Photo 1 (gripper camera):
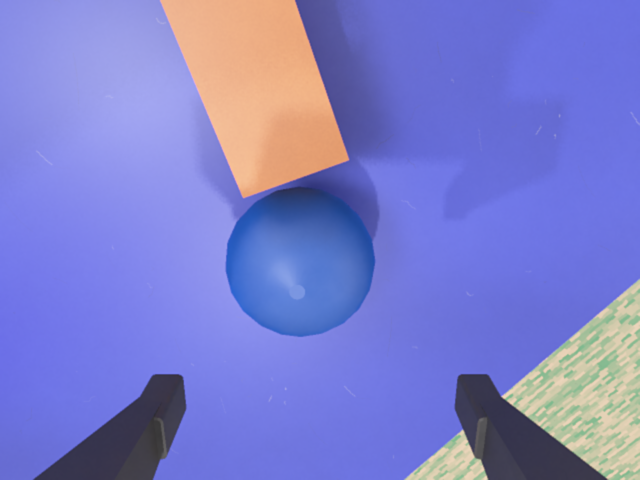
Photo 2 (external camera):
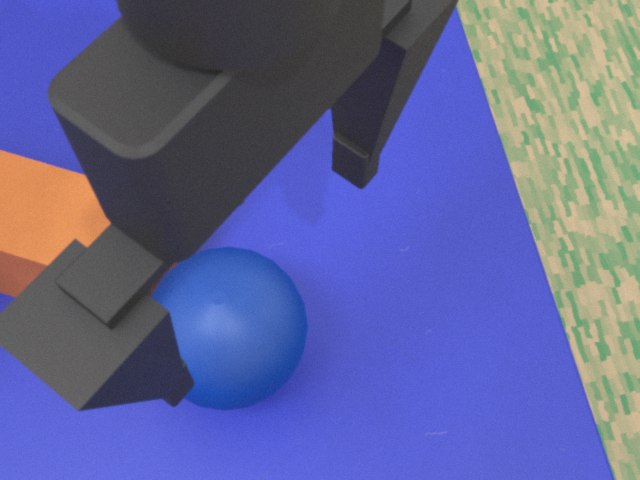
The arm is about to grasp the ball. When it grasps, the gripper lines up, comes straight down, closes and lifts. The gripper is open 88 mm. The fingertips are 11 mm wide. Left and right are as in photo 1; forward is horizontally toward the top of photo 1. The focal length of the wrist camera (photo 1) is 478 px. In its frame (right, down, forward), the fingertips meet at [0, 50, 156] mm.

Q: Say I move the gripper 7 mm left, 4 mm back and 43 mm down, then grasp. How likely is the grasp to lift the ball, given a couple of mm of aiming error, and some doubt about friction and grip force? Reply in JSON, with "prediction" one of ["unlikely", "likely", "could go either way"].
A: {"prediction": "unlikely"}
